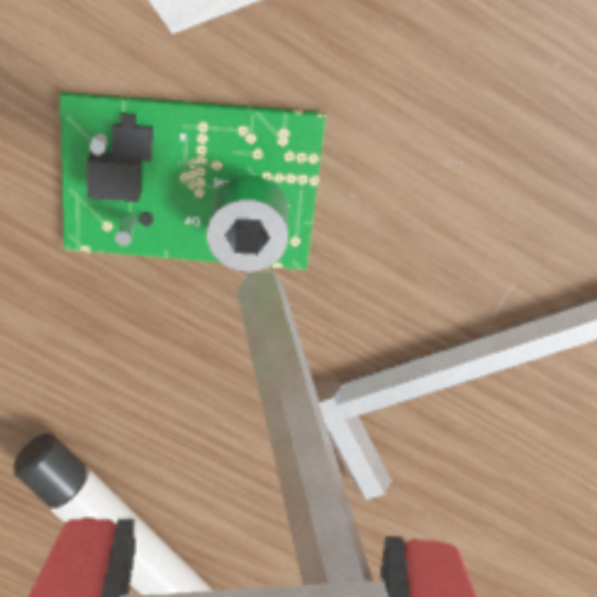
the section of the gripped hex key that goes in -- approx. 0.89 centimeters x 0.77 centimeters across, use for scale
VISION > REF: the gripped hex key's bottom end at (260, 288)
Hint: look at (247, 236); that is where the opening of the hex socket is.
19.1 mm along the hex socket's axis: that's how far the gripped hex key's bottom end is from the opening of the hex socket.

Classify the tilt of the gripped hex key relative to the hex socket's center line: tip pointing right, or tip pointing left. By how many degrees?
left, 10°
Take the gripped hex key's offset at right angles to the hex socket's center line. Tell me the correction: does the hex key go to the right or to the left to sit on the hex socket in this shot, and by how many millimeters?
To the left, 3.2 millimeters
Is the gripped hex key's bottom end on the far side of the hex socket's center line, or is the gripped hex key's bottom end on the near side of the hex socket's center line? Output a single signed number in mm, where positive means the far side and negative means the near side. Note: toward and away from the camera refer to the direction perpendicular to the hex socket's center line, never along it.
0.1
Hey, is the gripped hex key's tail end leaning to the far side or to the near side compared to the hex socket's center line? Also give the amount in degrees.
near side, 1°
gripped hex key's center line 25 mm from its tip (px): (280, 367)
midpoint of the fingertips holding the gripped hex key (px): (257, 543)
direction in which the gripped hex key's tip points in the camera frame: [-0.07, -0.53, 0.85]
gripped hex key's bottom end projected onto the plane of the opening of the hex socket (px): (263, 238)
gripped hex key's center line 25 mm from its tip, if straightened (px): (254, 369)
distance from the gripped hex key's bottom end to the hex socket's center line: 3.2 mm
